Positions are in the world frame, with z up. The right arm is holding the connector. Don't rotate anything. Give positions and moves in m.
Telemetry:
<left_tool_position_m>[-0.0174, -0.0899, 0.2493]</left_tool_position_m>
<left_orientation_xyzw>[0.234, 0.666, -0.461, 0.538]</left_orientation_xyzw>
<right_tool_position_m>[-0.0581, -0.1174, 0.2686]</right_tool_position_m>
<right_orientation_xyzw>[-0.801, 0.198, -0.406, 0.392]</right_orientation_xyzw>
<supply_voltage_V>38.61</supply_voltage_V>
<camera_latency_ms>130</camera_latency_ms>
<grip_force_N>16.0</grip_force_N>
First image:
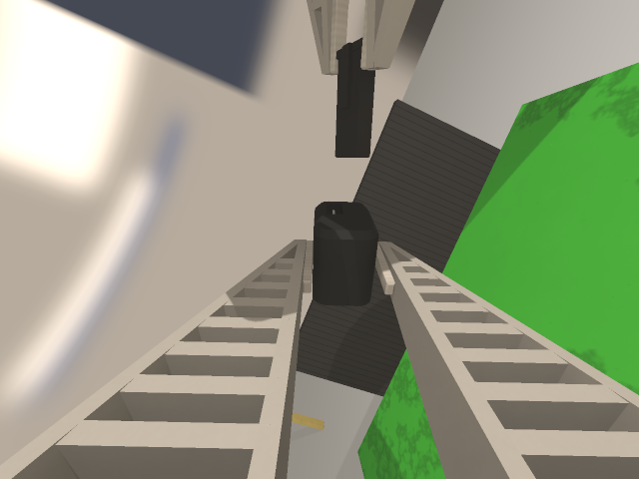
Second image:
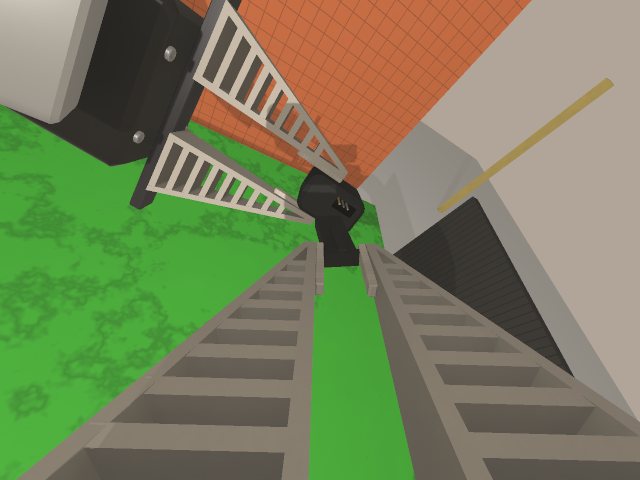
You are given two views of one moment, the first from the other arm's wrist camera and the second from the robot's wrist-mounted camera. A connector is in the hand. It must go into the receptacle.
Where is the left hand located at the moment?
[-0.0174, -0.0899, 0.2493]
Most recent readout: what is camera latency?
130 ms
